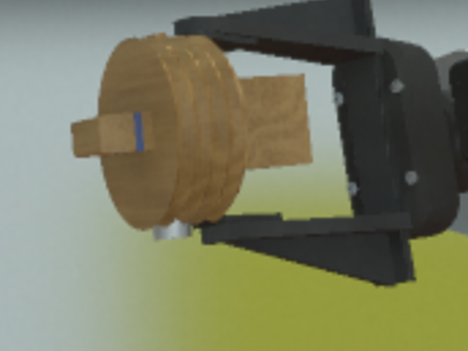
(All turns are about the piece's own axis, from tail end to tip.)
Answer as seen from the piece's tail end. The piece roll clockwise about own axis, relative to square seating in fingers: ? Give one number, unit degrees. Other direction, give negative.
-6
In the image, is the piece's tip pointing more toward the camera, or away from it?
Toward
